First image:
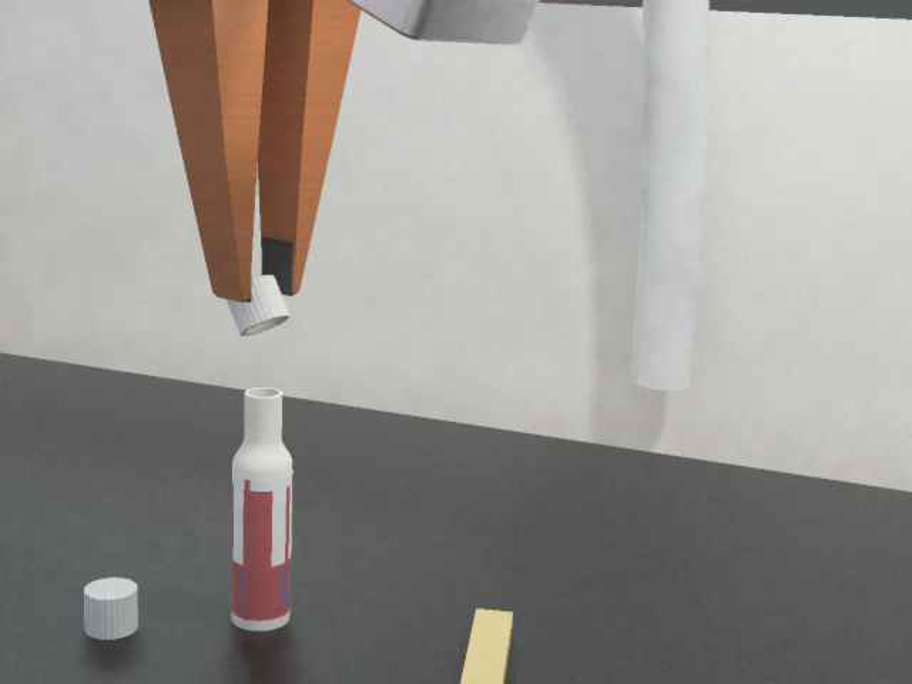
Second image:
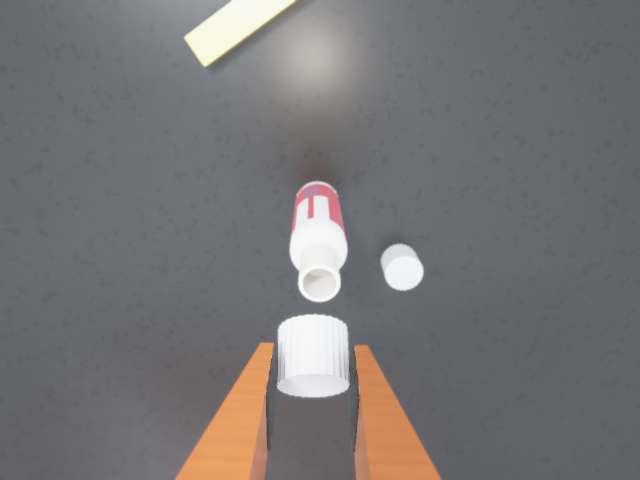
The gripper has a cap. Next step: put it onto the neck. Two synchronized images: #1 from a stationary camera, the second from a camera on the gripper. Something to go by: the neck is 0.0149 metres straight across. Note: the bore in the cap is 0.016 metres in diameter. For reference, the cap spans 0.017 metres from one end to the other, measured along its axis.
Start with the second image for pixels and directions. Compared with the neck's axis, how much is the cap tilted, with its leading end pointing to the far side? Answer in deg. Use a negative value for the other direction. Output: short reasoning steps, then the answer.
If it were straight, the cap would be seen about 33° from end-on
It's seen about 66° from end-on
Its tail end leans 66 - 33 = 33° to the far side, so its leading end points to the near side
=> -33
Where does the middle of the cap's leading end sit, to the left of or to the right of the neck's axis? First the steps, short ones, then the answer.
Leading end at (312,329), neck at (319,283)
Gap along the axis ≈ 26.5 mm
Pushed straight on, it lands at (313,288)
Its miss has a component of 6.5 px left
Scale that way ≈ 2.79 px/mm
Offset = 6.5 / 2.79 = 2.3 mm
=> Left
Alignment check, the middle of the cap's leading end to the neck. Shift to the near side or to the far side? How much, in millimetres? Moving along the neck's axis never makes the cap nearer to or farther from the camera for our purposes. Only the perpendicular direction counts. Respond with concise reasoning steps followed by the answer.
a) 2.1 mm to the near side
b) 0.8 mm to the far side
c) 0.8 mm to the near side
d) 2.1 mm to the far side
The second image: leading end at (312,329), neck at (319,283)
The first image: leading end at (265,325), neck at (263,392)
Let g be the gap along the axis, d the offset away from the second image's camera, and s the offset to the right in the second image
s ≈ -2.3 mm
In the second image it looks 14.0 mm out along the axis: 0.46 g + 0.89 d + 0.01 s = 14.0
In the first image it looks 26.3 mm out along the axis: 0.96 g + 0.21 d - 0.2 s = 26.3
Solving: g = 26.5 mm, d = 2.1 mm
=> a
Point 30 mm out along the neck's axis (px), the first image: (264,318)
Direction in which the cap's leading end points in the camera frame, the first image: [0.38, 0.92, -0.11]
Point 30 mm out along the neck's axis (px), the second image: (320,330)
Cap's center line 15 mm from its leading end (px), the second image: (313,378)
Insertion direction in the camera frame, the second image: [-0.01, -0.38, 0.93]
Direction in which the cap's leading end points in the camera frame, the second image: [-0.01, -0.81, 0.58]
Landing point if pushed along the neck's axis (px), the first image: (264,390)
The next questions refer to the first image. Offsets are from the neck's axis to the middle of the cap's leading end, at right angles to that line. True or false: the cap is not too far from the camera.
False
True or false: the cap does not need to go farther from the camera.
True
